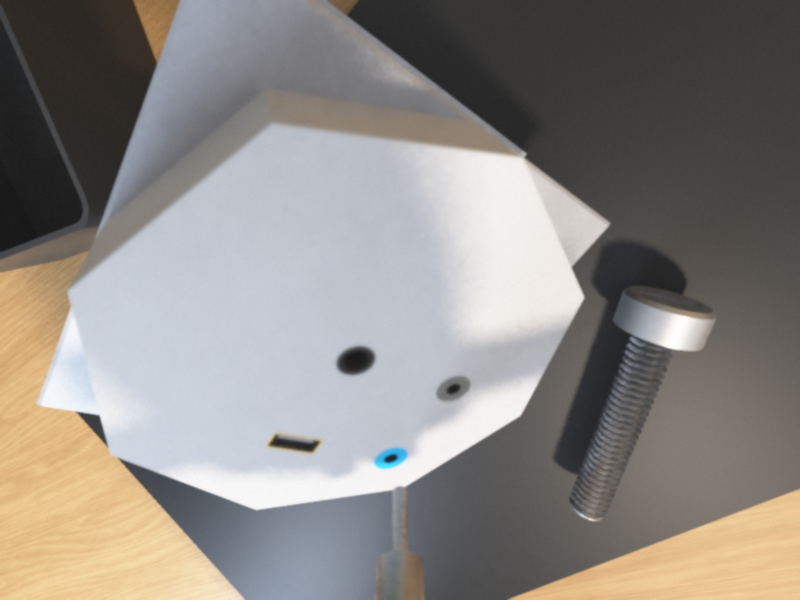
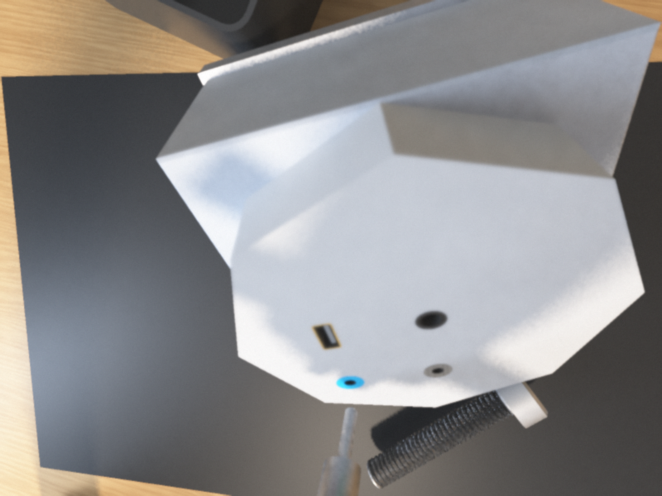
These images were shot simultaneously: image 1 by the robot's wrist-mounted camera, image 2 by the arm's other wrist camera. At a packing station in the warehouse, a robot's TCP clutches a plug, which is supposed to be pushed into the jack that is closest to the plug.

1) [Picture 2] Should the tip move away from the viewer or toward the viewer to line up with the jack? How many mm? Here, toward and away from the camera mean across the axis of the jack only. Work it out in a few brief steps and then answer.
Picture 2: tip at (351, 409), jack at (350, 382)
Picture 1: tip at (399, 488), jack at (390, 458)
Let g be the gap along the axis, d the offset away from picture 2's camera, and s the offset to the right in picture 2
s ≈ 0.0 mm
In picture 2 it looks 8.4 mm out along the axis: 0.9 g + 0.43 d = 8.4
In picture 1 it looks 0.1 mm across the axis (right is positive): 0.58 d + 0.82 s = 0.1
Solving: g = 9.3 mm, d = 0.2 mm
=> 0.2 mm toward
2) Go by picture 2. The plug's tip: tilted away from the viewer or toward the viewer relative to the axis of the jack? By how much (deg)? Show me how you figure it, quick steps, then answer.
If it were straight, the plug would be seen about 68° from end-on
It's seen about 58° from end-on
Its rear end leans 68 - 58 = 10° toward the viewer, so its tip points away from the viewer
=> 10 degrees away
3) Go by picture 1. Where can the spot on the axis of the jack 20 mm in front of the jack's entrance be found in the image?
(410, 527)
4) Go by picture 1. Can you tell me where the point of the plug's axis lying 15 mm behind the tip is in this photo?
(399, 547)
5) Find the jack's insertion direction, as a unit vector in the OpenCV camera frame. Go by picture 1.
[-0.27, -0.59, 0.76]
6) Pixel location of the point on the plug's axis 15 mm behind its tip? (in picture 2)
(344, 456)
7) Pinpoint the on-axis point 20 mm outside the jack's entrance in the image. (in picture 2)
(353, 445)
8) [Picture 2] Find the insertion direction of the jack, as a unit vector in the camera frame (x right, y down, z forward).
[-0.01, -0.69, 0.72]
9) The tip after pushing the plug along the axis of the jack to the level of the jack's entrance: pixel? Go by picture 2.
(350, 382)
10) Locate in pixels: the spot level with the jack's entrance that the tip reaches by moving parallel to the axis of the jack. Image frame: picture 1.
(391, 458)
